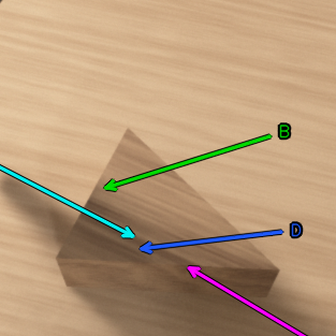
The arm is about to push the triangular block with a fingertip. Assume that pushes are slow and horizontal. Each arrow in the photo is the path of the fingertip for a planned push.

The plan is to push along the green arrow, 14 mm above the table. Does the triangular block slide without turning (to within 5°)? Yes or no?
No

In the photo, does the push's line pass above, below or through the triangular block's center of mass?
Above it

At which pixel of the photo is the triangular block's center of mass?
[153, 232]

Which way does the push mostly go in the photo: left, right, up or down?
left

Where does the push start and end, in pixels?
From [269, 136] to [106, 187]
